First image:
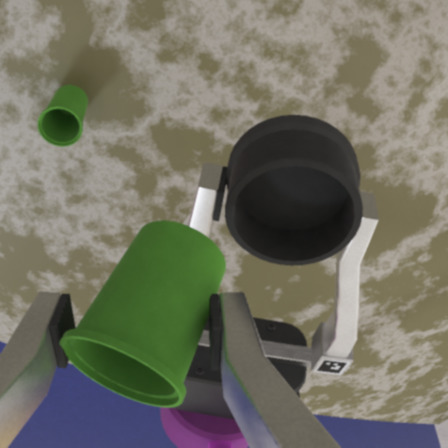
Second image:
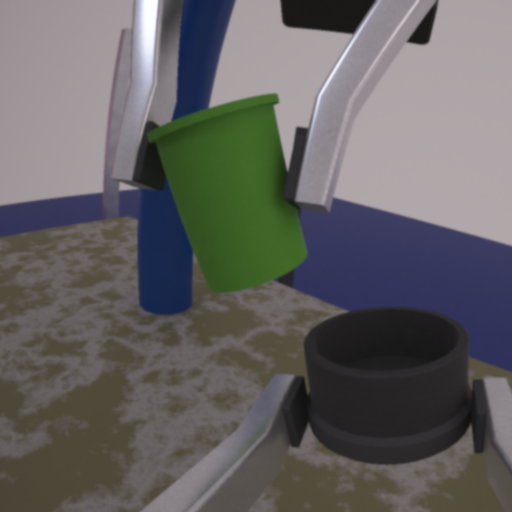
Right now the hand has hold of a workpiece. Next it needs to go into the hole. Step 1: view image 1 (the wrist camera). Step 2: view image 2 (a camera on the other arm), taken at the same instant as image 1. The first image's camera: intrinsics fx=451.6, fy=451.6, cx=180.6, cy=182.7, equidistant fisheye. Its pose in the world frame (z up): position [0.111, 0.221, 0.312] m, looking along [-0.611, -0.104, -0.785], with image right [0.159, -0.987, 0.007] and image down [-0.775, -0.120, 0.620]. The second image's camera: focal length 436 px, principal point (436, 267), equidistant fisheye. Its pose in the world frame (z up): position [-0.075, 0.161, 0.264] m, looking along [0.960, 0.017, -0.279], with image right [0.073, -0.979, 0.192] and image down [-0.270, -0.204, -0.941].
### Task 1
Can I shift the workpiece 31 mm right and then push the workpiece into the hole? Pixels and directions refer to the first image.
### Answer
No. Tilt the workpiece's tail end 11° right and 7° toward the camera, pivoting on its leading end. Then make that move, and slide it straight in.
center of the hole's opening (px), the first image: (293, 217)
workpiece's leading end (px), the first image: (180, 254)
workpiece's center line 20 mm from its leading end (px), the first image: (151, 312)
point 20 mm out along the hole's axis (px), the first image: (294, 265)
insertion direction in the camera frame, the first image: [0.19, -0.58, 0.79]
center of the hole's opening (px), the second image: (386, 335)
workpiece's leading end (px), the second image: (257, 267)
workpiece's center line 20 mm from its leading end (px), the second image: (232, 190)
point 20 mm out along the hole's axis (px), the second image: (382, 260)
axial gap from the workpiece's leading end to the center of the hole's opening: 19 mm
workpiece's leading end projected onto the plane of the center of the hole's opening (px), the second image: (266, 340)
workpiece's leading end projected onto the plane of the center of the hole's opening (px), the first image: (192, 210)
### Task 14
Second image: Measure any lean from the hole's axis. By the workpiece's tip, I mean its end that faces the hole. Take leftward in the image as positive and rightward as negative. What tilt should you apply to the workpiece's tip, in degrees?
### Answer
12°
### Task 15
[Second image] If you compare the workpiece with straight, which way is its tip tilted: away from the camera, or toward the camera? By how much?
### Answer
Away from the camera, 4 degrees
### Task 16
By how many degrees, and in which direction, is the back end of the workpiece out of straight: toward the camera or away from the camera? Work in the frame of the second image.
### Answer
4°, toward the camera
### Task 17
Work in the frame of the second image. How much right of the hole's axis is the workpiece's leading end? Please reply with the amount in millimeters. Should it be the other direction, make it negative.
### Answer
-31
